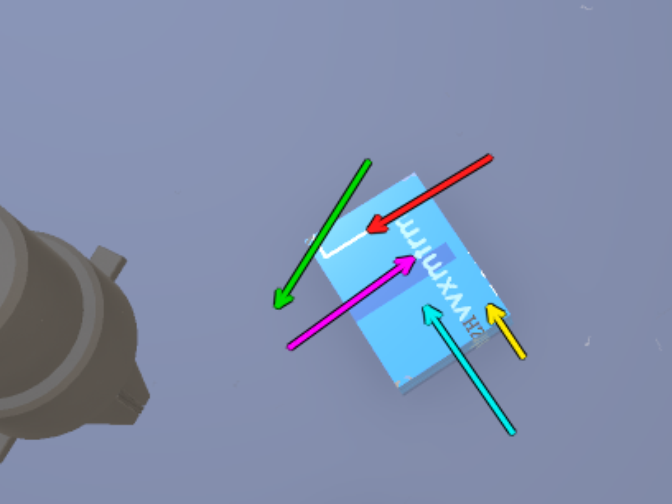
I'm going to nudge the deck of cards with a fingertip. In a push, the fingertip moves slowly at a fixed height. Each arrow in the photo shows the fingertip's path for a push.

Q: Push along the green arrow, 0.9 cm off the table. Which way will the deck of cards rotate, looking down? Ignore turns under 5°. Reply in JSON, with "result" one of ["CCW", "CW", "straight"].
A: {"result": "CCW"}

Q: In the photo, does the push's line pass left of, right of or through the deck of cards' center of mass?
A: Left of it

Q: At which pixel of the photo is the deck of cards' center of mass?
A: [409, 282]

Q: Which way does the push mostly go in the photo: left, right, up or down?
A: down

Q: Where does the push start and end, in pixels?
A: From [368, 162] to [277, 305]
